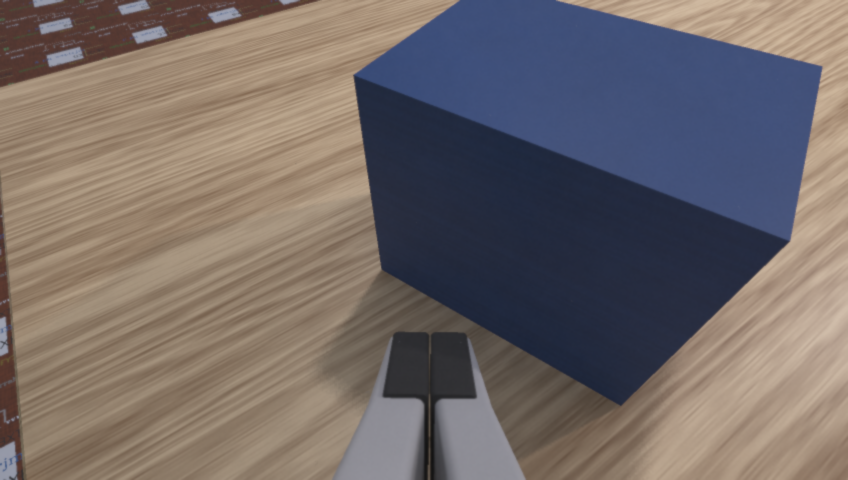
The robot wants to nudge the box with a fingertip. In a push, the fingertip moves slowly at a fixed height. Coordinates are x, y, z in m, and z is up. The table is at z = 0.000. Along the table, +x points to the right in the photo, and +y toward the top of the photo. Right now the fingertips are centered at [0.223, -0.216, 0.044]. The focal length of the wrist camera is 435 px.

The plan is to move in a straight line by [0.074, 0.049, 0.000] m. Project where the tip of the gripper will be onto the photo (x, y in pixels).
[646, 232]

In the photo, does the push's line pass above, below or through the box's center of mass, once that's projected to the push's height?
Below it

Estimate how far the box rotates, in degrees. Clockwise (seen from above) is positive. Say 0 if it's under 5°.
-40

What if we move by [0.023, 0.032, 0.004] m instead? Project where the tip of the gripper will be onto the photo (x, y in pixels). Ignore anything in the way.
[504, 270]

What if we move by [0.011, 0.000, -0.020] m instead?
[465, 400]

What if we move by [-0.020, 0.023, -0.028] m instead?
[371, 343]

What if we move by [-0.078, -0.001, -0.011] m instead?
[156, 394]

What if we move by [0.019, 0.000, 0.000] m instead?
[499, 375]

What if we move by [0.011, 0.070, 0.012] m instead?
[460, 166]

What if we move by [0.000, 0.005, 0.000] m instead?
[429, 359]
